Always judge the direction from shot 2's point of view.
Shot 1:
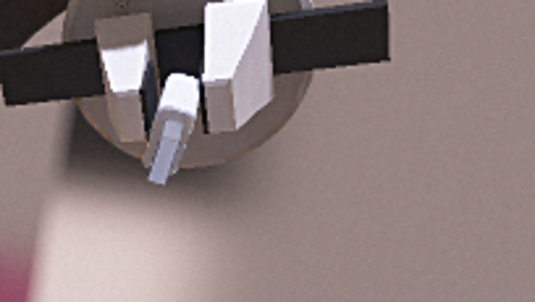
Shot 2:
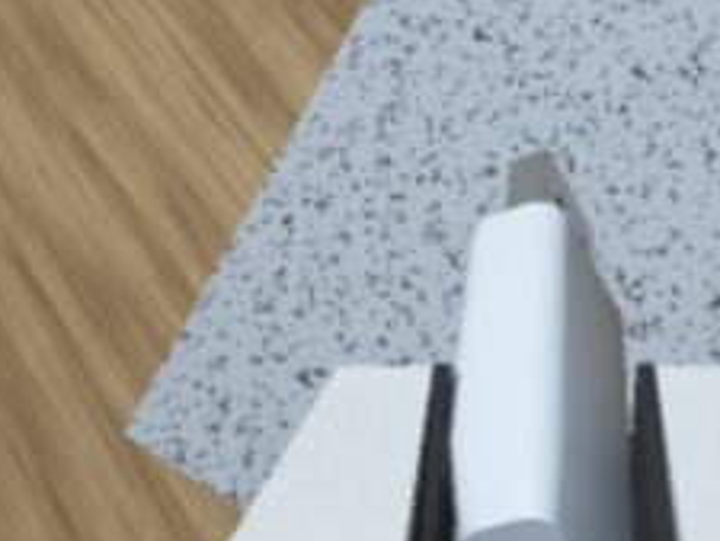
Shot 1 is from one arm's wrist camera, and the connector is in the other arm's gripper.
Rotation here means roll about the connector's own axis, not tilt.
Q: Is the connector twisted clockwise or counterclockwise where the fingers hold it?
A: counterclockwise
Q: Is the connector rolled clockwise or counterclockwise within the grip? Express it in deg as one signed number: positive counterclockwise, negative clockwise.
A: 24
